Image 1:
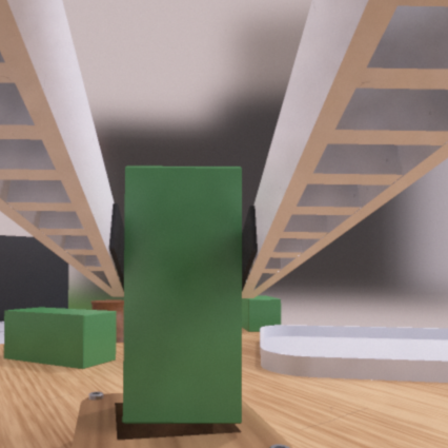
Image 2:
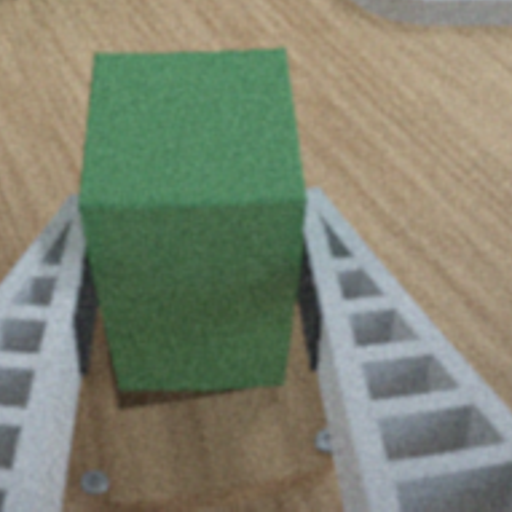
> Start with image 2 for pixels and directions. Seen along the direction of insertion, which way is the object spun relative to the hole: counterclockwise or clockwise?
It's spun clockwise.
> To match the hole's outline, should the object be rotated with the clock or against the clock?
against
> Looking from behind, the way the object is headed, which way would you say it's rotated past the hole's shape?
Clockwise.
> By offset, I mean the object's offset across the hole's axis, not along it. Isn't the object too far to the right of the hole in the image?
Yes
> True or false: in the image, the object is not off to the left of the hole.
True
